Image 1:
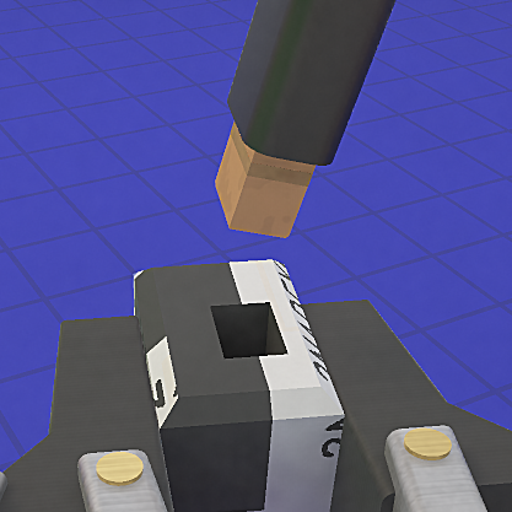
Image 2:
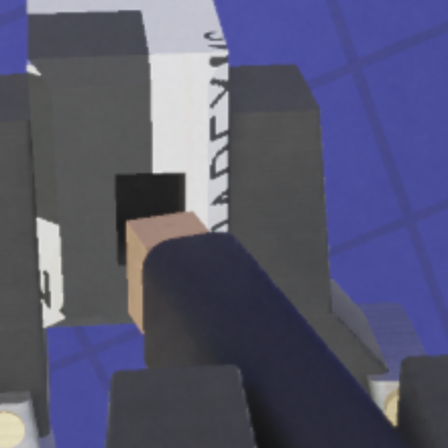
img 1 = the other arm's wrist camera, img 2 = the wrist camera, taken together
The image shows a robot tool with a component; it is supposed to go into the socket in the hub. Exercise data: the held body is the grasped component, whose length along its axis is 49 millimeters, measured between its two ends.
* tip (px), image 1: (249, 211)
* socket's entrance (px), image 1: (247, 329)
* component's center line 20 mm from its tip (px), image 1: (311, 34)
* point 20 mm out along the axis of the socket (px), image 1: (258, 174)
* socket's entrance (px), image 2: (151, 219)
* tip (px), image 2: (158, 260)
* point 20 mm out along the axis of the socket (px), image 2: (164, 310)
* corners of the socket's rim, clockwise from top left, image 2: (114, 174), (186, 171), (186, 263), (117, 266)
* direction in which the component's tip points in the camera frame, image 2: [-0.33, -0.52, 0.79]
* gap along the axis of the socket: 14.3 mm
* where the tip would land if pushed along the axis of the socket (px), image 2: (149, 198)
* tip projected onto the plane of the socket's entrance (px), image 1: (242, 317)
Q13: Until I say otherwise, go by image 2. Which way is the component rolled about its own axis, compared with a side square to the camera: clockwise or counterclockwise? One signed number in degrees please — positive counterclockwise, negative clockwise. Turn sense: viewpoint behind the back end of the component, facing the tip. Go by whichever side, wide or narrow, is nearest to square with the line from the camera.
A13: -31
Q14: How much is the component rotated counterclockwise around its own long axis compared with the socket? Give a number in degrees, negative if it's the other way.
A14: 0
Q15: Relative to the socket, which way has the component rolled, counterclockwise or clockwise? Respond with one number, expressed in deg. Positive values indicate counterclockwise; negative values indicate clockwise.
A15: 0
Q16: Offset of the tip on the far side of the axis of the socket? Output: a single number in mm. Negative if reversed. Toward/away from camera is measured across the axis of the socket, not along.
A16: -2.4
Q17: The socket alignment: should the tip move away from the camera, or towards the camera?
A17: away
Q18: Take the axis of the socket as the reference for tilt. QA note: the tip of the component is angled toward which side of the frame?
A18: Left
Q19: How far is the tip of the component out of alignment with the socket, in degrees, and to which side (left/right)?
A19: 14 degrees, left
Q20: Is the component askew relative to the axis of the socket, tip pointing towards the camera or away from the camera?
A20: towards
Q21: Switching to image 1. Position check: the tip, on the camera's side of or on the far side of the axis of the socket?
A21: far side
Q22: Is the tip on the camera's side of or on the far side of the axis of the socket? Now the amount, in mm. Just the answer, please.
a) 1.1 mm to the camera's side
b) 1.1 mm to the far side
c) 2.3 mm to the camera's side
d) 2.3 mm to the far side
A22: d
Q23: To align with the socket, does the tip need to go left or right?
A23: right
